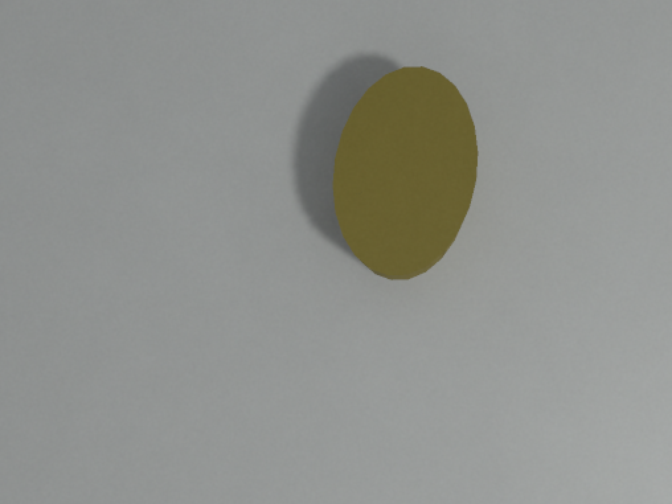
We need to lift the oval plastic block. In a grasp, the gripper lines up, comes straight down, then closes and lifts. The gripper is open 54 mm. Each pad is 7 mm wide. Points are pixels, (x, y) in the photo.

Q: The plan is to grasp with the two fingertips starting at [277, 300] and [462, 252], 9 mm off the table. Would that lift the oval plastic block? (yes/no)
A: no
